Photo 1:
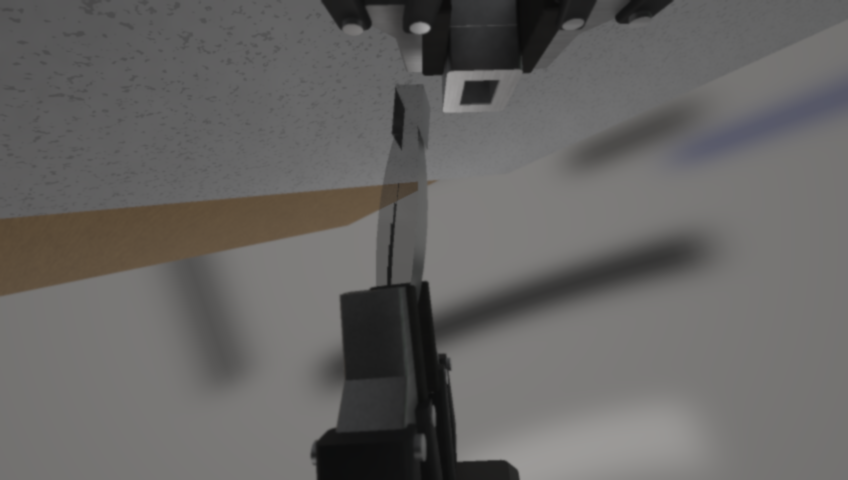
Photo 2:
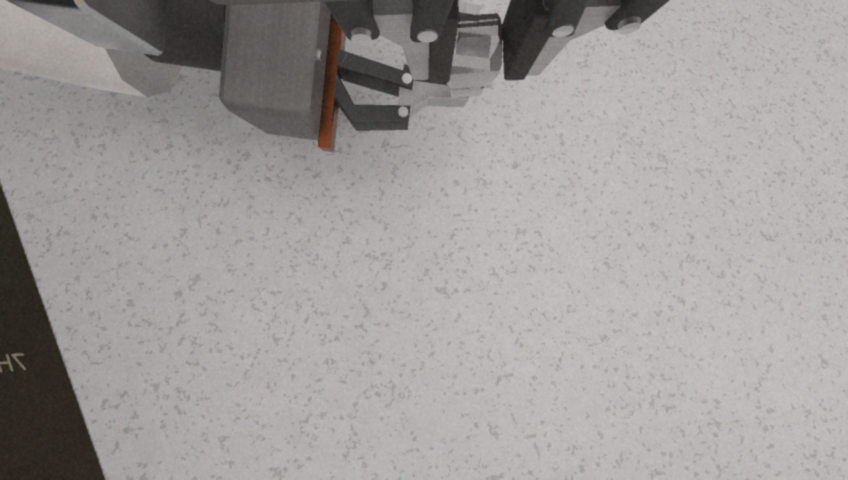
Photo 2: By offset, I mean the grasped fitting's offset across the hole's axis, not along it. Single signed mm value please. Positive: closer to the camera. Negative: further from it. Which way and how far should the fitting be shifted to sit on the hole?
-19

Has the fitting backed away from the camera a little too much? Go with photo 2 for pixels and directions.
No

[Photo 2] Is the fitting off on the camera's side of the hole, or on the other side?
the camera's side

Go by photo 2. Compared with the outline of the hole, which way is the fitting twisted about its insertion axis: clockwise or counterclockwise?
It's twisted counterclockwise.

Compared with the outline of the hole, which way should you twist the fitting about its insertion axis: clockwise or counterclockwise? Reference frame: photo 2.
Twist it clockwise.

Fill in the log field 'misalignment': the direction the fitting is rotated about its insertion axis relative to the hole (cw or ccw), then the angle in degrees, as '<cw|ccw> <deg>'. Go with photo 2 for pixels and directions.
ccw 9.2

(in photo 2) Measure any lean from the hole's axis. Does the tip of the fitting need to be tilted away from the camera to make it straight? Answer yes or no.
no

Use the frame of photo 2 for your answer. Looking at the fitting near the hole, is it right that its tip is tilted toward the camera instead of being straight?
No

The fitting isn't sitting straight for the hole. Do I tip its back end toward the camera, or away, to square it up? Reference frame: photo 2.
Away
